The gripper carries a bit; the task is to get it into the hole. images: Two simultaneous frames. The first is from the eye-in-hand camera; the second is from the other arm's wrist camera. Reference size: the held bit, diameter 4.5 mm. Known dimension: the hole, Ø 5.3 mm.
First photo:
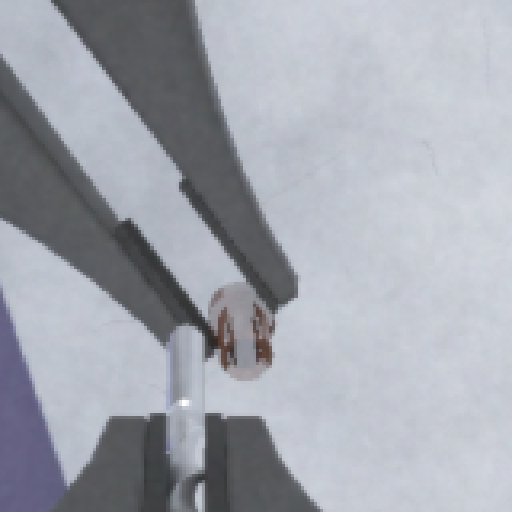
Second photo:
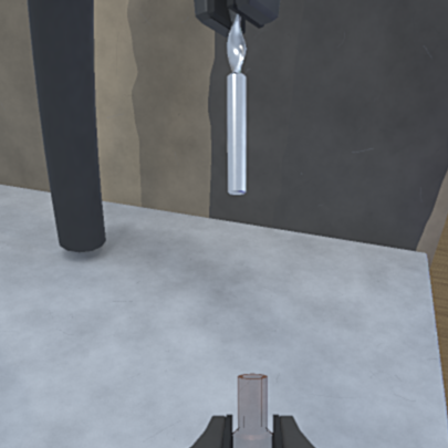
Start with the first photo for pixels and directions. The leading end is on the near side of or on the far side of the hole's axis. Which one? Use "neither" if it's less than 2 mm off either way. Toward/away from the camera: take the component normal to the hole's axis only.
near side
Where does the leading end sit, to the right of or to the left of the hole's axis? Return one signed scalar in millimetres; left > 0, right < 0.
8.6
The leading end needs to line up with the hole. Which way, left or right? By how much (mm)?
8.6 mm right
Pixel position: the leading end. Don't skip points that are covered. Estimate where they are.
[186, 340]
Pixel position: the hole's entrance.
[245, 355]
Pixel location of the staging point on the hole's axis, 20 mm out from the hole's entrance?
[250, 399]
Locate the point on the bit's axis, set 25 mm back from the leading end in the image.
[185, 411]
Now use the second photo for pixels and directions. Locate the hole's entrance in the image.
[252, 376]
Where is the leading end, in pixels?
[236, 193]
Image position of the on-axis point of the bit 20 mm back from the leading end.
[236, 108]
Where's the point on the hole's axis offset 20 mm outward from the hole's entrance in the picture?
[252, 308]
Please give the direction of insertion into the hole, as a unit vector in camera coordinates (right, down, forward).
[0.00, 0.99, 0.10]
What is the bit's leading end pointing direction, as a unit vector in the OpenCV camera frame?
[0.00, 0.99, 0.10]
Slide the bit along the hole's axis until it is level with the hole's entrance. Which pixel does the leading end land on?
[237, 393]
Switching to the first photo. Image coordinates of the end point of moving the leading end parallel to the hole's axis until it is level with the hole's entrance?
[186, 241]
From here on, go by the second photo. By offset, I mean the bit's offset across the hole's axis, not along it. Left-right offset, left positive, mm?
4.1 mm
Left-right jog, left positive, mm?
-4.1 mm
